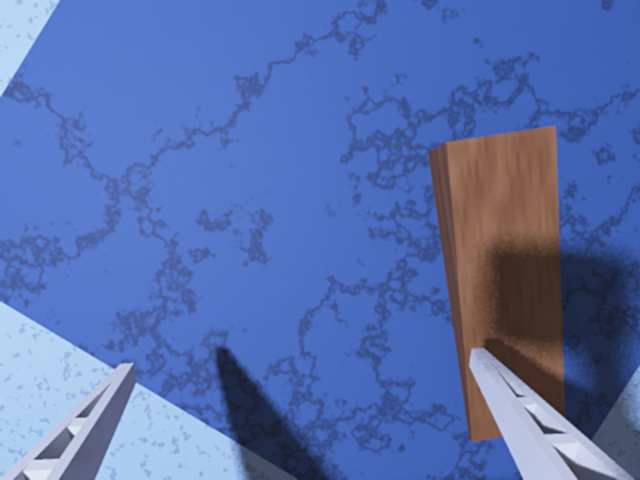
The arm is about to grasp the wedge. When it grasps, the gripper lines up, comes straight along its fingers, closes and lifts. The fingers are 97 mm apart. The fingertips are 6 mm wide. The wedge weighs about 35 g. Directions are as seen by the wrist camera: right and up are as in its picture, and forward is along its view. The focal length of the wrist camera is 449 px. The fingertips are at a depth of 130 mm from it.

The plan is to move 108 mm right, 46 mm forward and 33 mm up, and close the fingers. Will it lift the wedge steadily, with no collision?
No.

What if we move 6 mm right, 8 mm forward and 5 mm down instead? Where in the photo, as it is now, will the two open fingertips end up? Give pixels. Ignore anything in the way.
(166, 378) and (480, 364)

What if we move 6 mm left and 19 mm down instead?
(114, 438) and (449, 421)

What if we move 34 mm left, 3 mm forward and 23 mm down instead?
(24, 446) and (353, 430)

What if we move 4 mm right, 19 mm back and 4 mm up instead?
(118, 378) and (509, 361)

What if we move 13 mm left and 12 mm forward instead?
(110, 360) and (418, 347)

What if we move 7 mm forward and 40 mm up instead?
(145, 231) and (462, 220)
